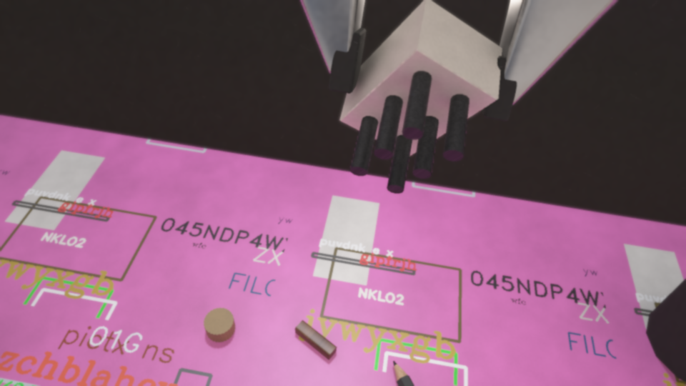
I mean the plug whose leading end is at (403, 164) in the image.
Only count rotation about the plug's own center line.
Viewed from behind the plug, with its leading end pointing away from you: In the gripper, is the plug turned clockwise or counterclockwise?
counterclockwise

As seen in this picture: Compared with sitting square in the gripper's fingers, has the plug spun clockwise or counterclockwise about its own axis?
clockwise

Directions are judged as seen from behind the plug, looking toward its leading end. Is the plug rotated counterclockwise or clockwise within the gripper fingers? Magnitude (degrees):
counterclockwise, 28°
